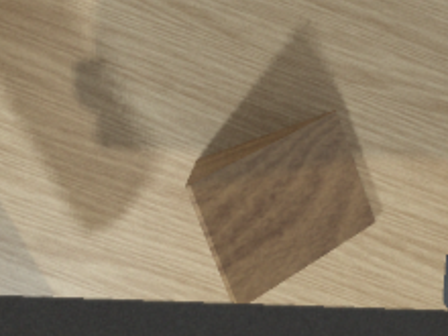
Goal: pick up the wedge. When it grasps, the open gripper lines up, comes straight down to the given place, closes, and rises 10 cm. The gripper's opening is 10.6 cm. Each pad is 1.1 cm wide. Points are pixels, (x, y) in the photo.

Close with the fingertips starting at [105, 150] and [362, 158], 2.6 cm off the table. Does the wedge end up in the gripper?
No
